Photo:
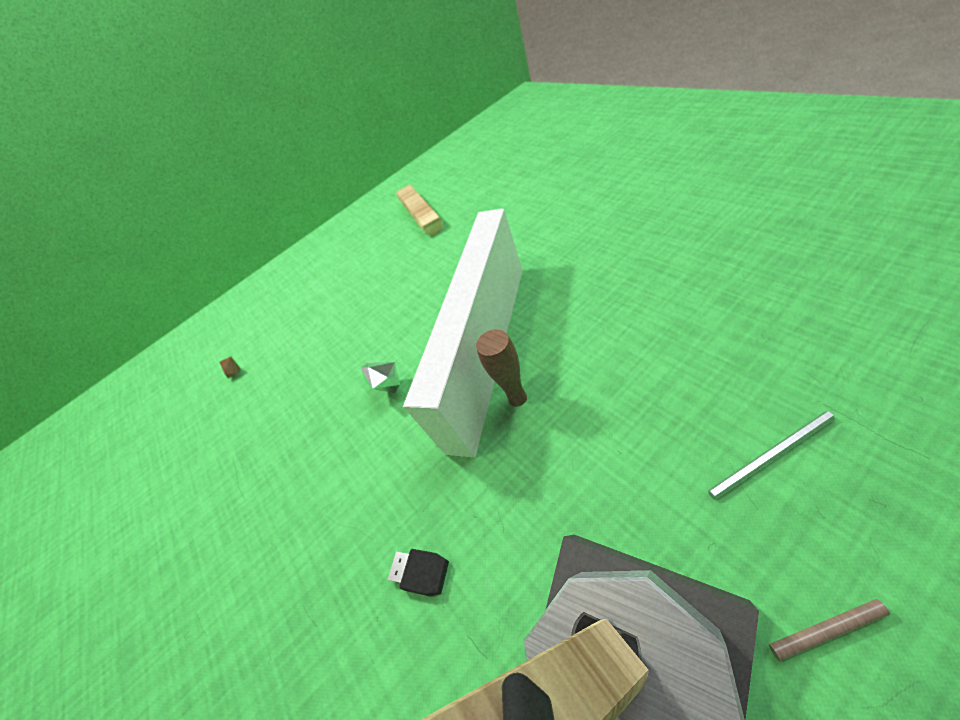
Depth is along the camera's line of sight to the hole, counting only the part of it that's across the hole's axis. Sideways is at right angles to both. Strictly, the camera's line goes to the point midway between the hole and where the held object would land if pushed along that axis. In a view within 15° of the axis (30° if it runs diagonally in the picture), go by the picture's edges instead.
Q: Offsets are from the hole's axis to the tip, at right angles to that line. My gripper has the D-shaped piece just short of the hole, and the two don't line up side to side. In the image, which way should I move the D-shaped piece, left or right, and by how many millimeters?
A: Left, 4.2 mm

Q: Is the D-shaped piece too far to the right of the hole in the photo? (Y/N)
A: Y

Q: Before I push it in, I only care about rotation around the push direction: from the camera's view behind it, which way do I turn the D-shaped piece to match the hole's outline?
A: Counterclockwise

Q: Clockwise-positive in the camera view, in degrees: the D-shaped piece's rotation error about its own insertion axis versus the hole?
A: 26.9°

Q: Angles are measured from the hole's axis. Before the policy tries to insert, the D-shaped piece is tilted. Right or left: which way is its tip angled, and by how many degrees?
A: Right, 9.2 degrees

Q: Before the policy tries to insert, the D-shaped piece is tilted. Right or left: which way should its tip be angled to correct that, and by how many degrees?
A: Left, 9.2 degrees

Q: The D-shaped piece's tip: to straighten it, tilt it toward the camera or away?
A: Away, by 8.0°.
